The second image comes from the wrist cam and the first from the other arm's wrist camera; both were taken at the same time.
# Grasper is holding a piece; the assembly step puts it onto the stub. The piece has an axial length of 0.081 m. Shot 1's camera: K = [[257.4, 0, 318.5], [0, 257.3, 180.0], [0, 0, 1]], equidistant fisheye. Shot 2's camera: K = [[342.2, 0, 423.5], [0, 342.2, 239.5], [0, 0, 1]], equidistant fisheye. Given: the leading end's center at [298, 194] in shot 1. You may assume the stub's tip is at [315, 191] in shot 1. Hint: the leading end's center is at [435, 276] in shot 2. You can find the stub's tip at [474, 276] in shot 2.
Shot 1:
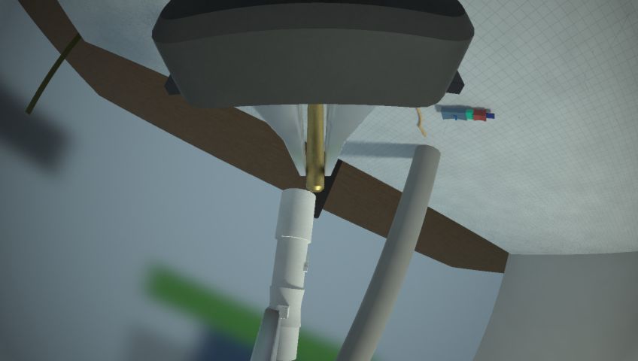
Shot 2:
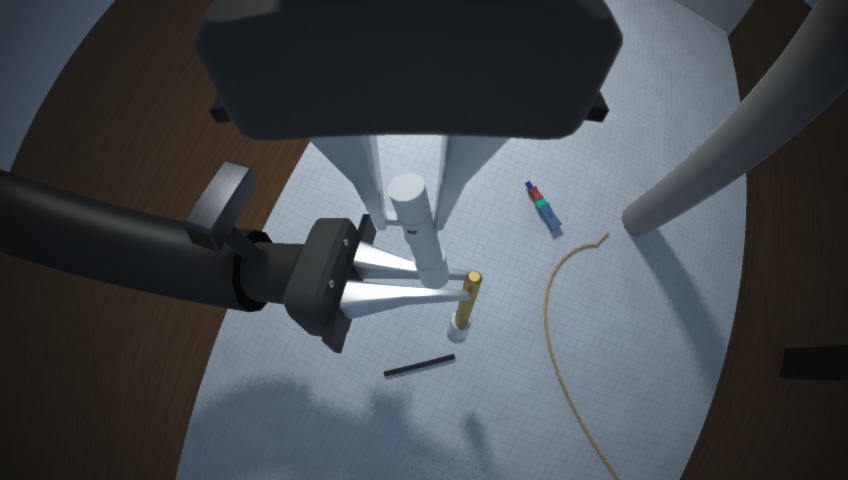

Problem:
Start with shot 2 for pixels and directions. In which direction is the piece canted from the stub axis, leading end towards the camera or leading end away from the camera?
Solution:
away

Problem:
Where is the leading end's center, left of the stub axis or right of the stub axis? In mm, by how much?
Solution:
24 mm left

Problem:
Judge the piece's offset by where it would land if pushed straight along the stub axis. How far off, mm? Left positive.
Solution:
24 mm

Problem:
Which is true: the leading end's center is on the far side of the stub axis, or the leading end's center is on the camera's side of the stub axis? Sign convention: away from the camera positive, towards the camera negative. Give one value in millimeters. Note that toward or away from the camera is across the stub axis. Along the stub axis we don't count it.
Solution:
-10

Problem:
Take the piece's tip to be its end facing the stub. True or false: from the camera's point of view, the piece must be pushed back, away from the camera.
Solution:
True

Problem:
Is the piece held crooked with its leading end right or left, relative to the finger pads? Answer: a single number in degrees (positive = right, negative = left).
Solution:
11.3
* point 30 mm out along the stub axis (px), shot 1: [315, 240]
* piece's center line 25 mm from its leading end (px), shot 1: [292, 242]
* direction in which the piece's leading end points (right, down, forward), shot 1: [0.09, -0.90, 0.42]
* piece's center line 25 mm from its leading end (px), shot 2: [428, 255]
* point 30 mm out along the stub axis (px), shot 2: [482, 248]
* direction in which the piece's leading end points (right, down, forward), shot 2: [0.17, 0.53, 0.83]
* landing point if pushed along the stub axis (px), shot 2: [434, 282]
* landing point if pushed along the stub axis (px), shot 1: [298, 181]

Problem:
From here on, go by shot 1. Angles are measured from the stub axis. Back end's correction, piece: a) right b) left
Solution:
a

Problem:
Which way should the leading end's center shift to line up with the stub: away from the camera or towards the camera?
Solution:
away
